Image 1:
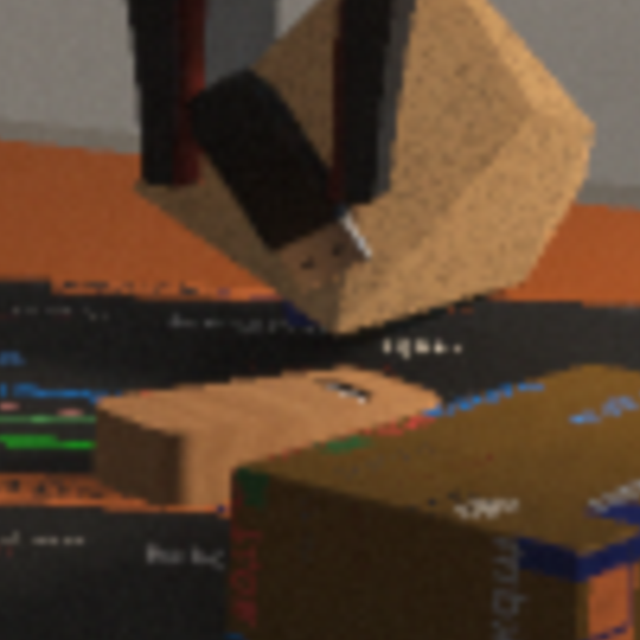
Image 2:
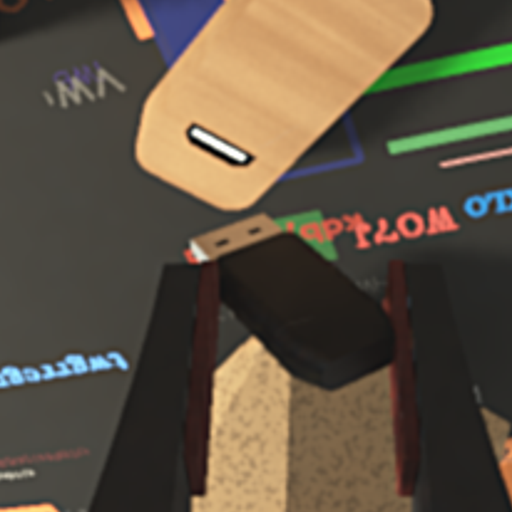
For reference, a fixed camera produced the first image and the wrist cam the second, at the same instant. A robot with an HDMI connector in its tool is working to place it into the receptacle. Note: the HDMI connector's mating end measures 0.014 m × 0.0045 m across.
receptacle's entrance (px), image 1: (347, 389)
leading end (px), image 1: (338, 271)
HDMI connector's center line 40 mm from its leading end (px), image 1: (217, 86)
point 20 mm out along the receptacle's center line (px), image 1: (350, 279)
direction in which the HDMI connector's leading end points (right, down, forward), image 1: [0.55, 0.83, 0.03]
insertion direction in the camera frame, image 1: [0.00, 0.99, 0.11]
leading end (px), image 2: (228, 236)
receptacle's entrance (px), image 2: (218, 147)
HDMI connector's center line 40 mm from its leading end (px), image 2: (359, 362)
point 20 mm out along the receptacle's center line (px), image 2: (210, 222)
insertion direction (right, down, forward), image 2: [0.00, -0.75, 0.67]
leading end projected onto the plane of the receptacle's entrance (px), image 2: (234, 159)
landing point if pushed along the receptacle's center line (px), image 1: (335, 384)
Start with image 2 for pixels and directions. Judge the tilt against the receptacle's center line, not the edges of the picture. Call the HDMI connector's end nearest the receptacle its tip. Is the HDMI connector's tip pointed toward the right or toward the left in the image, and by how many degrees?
Toward the left, 29°
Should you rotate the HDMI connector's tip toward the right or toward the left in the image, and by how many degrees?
Toward the right, 29°
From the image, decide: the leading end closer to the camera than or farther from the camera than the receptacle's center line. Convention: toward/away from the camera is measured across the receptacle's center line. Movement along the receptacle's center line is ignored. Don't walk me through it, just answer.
farther
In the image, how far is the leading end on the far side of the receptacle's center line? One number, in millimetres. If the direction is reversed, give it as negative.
+2
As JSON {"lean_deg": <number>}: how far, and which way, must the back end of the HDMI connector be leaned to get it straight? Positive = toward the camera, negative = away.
{"lean_deg": -18}
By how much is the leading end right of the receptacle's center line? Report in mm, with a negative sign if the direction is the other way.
+3
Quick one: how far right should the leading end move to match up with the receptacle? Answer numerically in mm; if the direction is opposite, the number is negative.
-3
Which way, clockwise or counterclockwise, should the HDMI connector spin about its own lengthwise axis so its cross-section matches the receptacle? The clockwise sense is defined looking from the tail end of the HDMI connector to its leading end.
clockwise
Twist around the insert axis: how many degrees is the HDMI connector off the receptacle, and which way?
37°, counterclockwise
